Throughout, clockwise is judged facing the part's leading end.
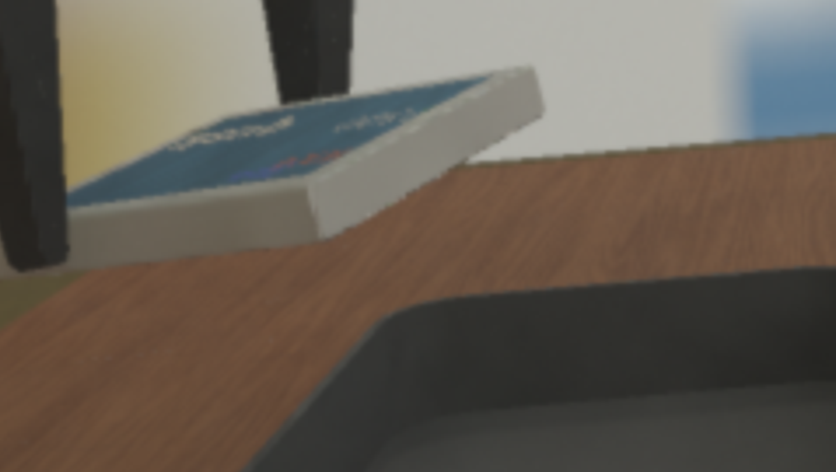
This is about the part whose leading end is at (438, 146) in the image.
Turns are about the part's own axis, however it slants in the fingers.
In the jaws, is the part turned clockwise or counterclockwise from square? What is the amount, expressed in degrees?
counterclockwise, 12 degrees
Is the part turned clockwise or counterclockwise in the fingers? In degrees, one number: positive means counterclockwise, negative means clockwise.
12
